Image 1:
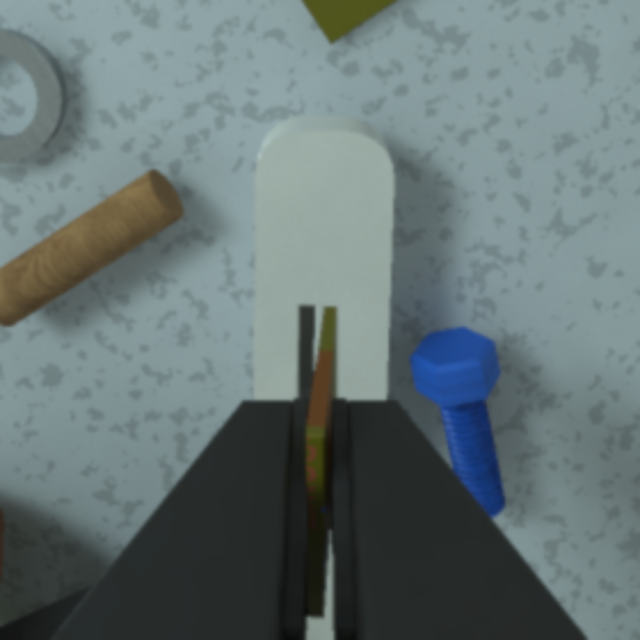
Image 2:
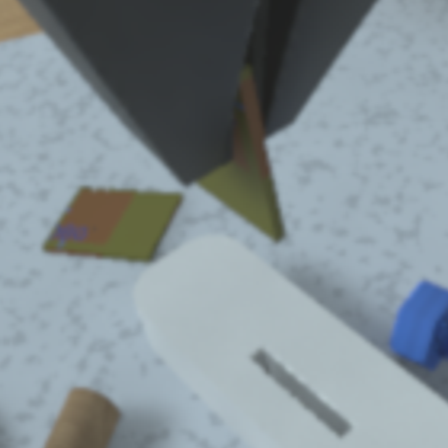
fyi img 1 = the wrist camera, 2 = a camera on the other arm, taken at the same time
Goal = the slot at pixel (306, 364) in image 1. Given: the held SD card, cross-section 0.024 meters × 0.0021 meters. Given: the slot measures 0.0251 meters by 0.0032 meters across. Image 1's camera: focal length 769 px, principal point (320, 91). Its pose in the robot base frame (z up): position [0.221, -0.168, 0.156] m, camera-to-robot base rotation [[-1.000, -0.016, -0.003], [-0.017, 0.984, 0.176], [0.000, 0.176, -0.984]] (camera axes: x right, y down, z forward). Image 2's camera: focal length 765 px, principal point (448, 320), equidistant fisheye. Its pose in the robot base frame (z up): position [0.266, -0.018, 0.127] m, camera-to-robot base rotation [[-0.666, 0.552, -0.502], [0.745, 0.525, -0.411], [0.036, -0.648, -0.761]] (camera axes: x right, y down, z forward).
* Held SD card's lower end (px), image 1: (330, 377)
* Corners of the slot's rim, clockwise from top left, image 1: (299, 306), (315, 306), (313, 422), (297, 421)
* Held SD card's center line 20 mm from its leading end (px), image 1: (322, 461)
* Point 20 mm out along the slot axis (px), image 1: (304, 425)
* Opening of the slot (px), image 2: (300, 390)
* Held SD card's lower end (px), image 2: (235, 207)
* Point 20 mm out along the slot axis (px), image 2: (286, 318)
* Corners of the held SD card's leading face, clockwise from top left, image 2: (189, 180), (198, 173), (287, 237), (277, 245)
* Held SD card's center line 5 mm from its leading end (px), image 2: (229, 184)
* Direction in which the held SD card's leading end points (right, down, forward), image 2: [0.00, 0.60, 0.80]
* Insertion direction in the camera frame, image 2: [-0.04, 0.65, 0.76]
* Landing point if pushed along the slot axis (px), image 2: (262, 330)
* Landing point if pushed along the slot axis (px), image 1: (328, 290)
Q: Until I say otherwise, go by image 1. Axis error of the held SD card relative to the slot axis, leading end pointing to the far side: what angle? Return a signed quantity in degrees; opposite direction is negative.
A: 0
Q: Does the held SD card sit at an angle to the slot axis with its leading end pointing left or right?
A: Right
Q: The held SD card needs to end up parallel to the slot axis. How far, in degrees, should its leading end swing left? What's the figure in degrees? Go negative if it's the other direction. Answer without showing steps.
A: +4
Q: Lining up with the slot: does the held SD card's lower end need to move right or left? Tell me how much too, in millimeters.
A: Left, 4.3 mm
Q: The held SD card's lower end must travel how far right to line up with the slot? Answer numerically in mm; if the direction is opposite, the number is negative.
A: -4.3
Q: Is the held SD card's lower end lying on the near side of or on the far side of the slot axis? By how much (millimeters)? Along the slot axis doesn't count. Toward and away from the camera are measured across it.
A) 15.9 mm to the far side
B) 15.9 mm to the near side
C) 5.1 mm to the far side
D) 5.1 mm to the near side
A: B
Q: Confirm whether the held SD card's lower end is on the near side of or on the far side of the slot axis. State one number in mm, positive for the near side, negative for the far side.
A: +15.9
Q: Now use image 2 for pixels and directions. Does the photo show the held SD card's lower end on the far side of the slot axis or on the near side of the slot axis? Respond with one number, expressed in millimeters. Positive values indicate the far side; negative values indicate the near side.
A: +15.8
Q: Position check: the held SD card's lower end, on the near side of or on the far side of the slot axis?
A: Far side
